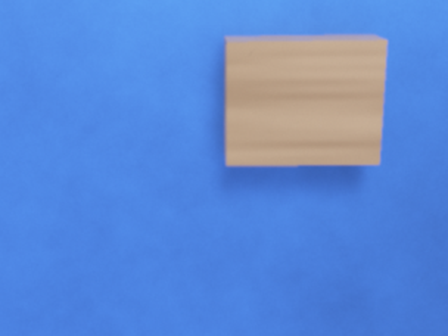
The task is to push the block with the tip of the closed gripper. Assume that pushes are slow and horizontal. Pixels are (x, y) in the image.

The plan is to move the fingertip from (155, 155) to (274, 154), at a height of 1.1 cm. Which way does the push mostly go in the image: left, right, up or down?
right

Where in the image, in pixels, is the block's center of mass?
(300, 99)

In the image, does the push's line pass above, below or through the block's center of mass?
Below it

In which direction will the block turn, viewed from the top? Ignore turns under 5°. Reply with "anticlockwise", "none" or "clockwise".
anticlockwise
